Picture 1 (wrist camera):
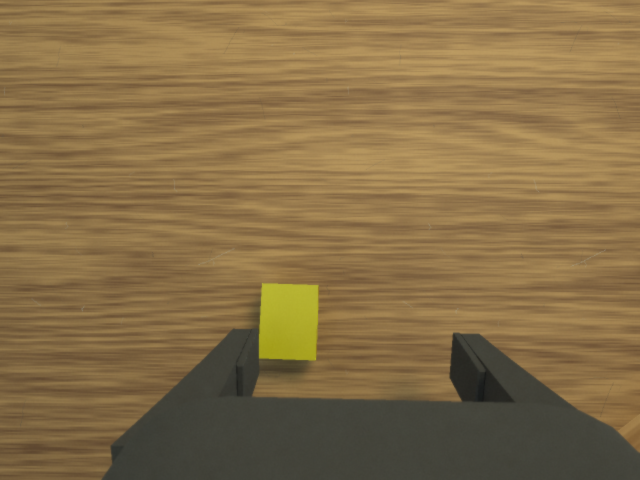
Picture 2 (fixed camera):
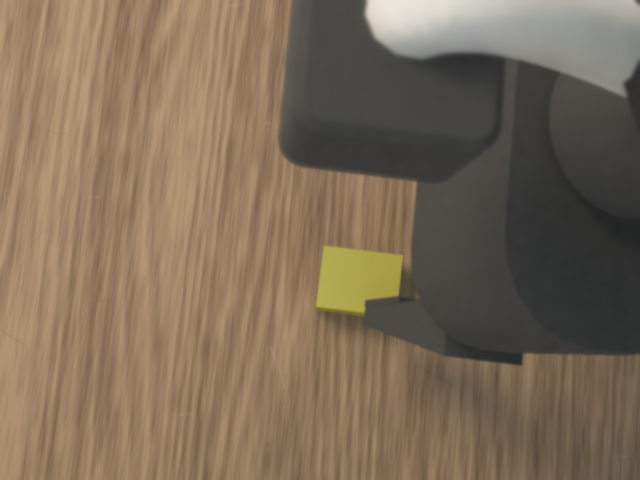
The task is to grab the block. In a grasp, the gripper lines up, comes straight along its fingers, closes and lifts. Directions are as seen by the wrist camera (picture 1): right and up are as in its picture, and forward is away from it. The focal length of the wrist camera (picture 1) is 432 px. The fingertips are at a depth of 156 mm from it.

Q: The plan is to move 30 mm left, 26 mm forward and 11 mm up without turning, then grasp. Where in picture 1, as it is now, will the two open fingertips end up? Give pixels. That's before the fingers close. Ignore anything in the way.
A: (196, 309) and (359, 312)

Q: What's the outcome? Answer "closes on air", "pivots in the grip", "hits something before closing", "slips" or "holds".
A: holds

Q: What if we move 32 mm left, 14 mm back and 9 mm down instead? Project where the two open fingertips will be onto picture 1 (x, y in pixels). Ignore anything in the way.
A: (155, 387) and (364, 392)
